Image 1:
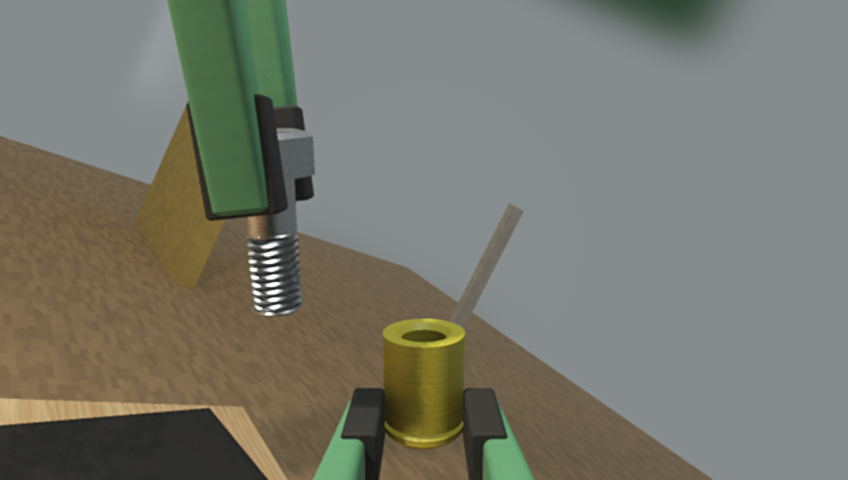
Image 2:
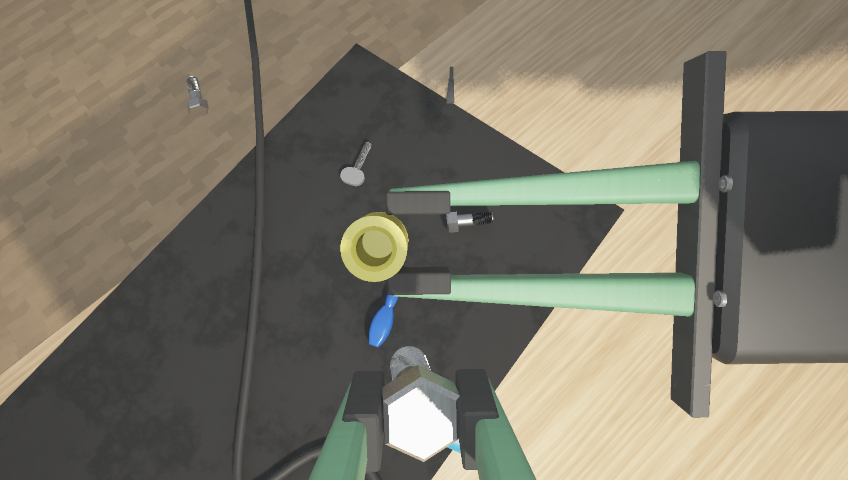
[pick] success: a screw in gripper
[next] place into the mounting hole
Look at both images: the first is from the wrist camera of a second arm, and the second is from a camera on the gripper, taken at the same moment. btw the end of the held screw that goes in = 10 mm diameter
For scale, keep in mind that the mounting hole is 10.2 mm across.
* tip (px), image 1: (278, 307)
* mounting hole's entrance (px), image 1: (423, 331)
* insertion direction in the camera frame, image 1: [0.00, 0.98, 0.17]
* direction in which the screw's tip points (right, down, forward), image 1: [0.00, 0.96, 0.27]
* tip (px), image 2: (408, 363)
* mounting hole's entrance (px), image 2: (373, 249)
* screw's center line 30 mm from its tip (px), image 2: (420, 410)
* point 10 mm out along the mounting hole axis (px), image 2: (370, 253)
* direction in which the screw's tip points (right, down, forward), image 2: [-0.11, -0.10, 0.99]
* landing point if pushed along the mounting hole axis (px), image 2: (408, 352)
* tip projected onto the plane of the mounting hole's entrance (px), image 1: (280, 347)
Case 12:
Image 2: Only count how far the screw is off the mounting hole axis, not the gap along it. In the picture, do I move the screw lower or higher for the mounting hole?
Move it higher in the picture.
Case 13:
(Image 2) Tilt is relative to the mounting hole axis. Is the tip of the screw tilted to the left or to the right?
The tip is tilted to the left.
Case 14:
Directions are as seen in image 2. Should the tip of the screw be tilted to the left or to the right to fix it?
The tip should be tilted to the right.
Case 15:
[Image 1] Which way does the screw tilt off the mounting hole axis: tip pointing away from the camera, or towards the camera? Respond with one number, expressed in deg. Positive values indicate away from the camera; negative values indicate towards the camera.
6
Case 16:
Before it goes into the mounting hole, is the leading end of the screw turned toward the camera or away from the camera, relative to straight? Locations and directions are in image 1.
away
